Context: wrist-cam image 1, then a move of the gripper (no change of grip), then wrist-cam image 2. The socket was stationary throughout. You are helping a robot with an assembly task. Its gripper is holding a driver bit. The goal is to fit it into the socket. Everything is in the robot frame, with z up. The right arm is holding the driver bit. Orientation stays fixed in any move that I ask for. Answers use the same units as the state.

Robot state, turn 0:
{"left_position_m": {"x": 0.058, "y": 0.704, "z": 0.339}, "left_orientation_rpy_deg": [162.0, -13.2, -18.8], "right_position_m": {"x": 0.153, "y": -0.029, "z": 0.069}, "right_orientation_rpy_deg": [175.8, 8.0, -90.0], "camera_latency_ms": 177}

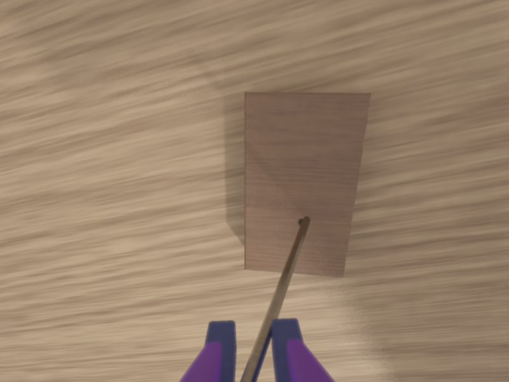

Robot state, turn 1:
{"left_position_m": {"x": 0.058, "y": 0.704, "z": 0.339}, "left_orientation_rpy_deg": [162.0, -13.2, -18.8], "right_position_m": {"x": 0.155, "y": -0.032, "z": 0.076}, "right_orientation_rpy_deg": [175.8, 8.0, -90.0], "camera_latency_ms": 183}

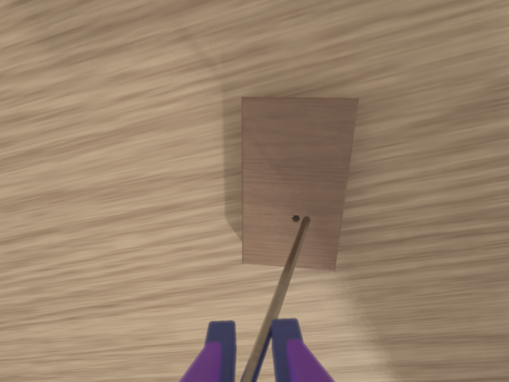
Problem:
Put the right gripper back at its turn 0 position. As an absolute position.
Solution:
{"x": 0.153, "y": -0.029, "z": 0.069}
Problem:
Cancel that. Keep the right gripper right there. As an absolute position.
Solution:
{"x": 0.155, "y": -0.032, "z": 0.076}
